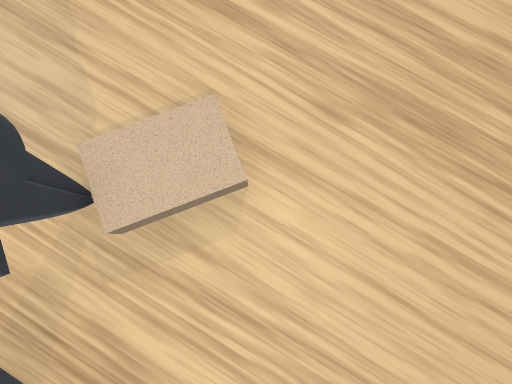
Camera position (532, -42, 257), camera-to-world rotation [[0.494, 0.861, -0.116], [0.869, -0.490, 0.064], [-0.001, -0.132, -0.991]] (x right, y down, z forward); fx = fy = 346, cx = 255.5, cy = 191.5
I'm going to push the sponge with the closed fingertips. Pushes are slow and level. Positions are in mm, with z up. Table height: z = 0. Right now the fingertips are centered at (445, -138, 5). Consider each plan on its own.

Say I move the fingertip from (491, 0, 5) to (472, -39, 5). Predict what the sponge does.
It slides along with almost no turn.

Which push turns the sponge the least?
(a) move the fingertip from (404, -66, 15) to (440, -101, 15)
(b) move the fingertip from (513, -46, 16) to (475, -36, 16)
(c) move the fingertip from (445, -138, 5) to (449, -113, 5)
(c)

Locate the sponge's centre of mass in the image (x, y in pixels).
(166, 166)
